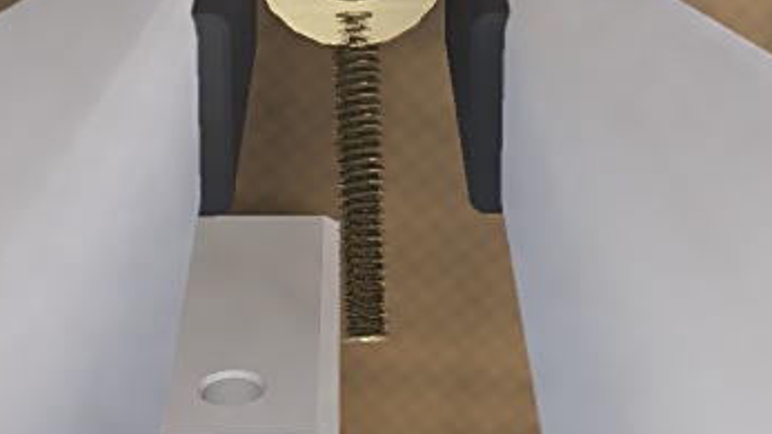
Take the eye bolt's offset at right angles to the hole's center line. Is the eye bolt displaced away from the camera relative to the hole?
Yes

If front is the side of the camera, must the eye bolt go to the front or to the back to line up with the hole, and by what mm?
To the front, 3.6 mm.

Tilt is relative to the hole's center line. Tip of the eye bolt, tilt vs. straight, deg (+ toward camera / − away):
27°

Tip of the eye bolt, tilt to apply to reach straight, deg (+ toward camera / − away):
-27°

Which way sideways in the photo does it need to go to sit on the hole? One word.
left

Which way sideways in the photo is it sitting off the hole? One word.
right
